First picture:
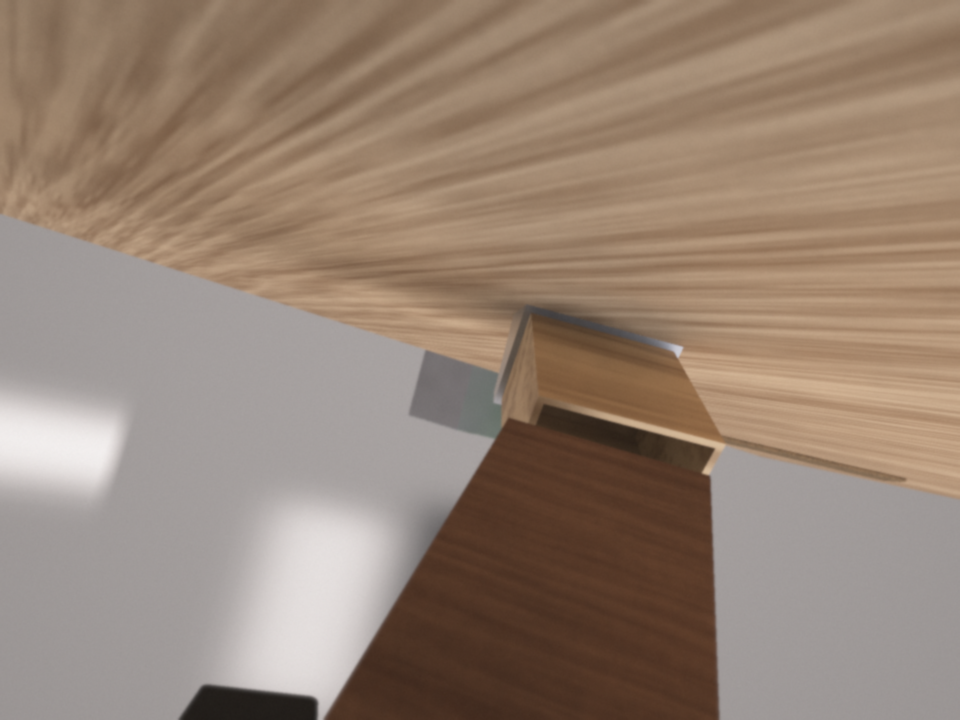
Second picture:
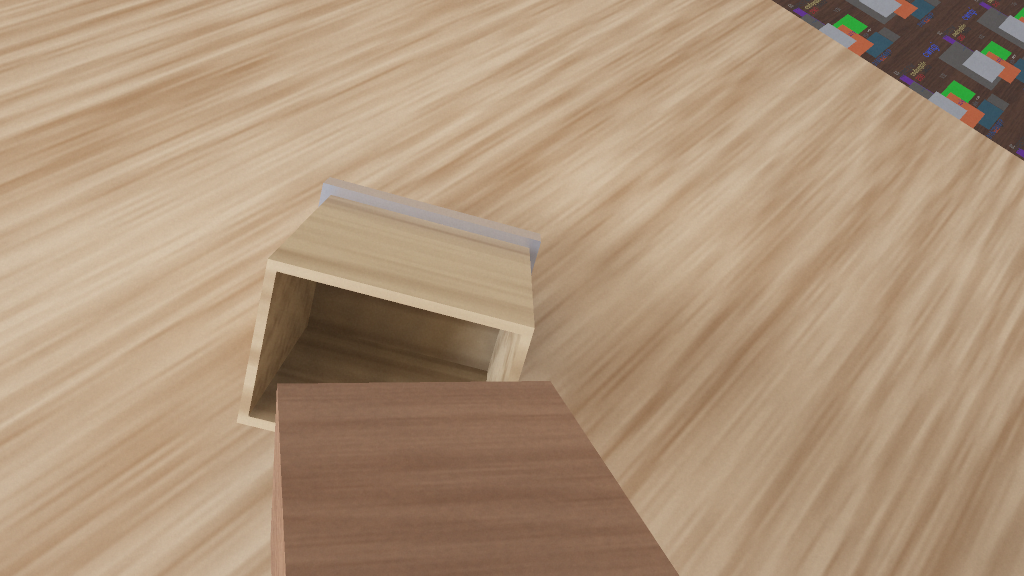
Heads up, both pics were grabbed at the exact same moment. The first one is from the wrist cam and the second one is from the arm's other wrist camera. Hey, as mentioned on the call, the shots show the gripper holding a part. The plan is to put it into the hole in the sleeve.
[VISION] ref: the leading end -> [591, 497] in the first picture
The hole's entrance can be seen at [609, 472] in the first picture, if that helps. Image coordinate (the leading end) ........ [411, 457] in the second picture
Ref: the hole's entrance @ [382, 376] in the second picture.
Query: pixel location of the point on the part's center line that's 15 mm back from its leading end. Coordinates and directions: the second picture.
[436, 541]
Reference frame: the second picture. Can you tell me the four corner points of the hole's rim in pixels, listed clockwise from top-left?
[276, 271], [521, 334], [480, 472], [248, 416]
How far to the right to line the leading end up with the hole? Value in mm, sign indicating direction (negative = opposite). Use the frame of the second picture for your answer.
-6
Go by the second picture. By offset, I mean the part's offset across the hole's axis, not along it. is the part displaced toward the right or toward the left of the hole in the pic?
toward the right
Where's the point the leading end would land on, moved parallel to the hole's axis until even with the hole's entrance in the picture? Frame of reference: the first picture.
[582, 451]
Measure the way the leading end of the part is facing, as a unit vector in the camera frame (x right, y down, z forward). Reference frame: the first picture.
[0.32, -0.36, 0.88]
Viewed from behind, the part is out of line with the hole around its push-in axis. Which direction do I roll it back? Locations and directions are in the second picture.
Clockwise
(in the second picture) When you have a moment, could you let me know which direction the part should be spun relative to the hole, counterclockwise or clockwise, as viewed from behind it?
Clockwise
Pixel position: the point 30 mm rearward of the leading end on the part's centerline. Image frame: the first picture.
[551, 643]
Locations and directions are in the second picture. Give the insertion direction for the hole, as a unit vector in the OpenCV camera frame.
[0.00, -0.32, 0.95]
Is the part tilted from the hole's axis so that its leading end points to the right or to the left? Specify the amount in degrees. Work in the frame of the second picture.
left, 17°
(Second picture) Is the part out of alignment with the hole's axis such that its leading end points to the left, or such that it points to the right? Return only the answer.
left
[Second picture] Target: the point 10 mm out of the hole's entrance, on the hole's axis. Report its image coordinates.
[369, 412]
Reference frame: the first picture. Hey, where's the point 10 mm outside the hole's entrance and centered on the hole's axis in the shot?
[618, 509]
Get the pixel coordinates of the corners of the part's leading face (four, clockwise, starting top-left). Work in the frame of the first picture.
[509, 416], [710, 474], [673, 577], [490, 517]
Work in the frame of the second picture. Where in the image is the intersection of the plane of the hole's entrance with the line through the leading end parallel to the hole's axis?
[422, 408]
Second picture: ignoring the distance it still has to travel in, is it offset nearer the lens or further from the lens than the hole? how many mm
further from the lens, 3 mm
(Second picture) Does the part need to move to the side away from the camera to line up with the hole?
No
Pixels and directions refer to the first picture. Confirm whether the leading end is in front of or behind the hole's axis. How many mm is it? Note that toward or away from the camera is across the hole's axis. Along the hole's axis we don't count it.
in front, 6 mm
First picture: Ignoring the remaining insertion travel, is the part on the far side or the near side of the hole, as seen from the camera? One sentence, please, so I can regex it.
It is on the near side.
